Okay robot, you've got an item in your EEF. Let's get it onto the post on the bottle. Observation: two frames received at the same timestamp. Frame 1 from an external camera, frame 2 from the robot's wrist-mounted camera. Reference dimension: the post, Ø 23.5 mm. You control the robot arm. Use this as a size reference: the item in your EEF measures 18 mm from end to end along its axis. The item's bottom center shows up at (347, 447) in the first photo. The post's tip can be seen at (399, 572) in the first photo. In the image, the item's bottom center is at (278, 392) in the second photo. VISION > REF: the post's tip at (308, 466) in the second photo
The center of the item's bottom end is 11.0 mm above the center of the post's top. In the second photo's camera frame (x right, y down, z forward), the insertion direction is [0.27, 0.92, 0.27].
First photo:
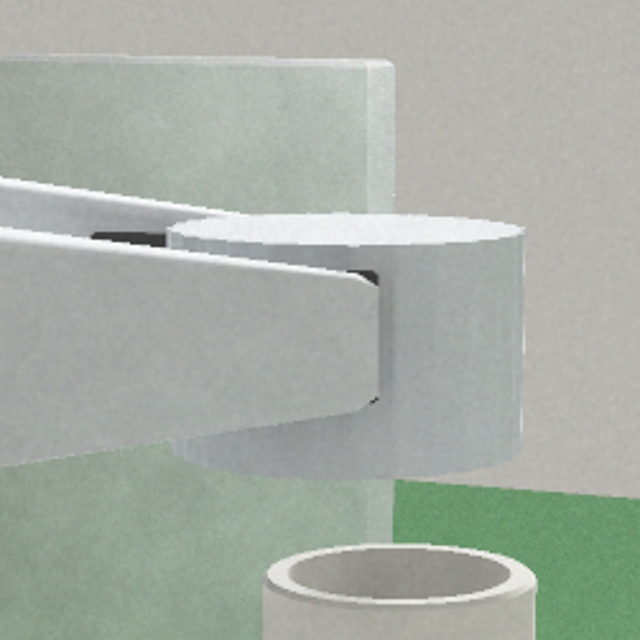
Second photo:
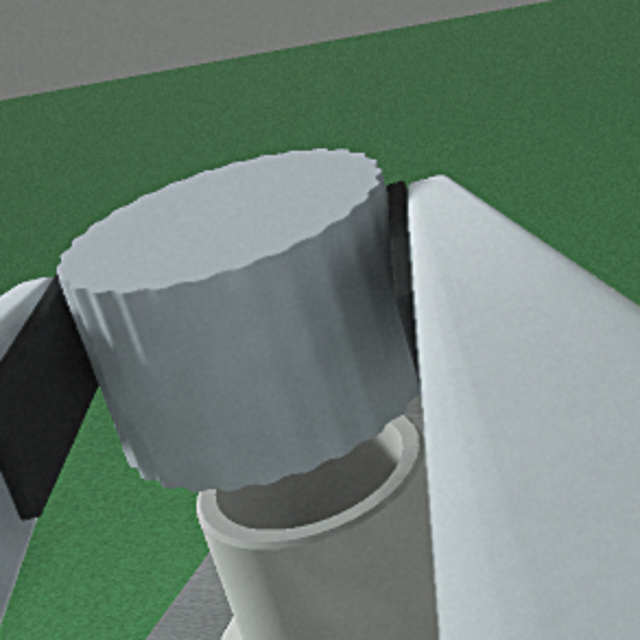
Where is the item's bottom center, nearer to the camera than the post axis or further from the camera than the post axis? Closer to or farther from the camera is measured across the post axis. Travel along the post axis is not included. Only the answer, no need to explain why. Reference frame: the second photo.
nearer
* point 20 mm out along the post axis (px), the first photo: (400, 340)
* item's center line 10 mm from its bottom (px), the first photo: (347, 329)
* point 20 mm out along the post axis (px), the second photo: (250, 287)
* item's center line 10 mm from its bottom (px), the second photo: (247, 296)
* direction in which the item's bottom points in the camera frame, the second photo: [0.27, 0.92, 0.27]
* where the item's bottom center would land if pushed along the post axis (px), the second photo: (311, 491)
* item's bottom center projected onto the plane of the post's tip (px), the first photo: (347, 573)

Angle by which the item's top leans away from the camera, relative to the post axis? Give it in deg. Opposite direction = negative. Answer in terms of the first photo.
0
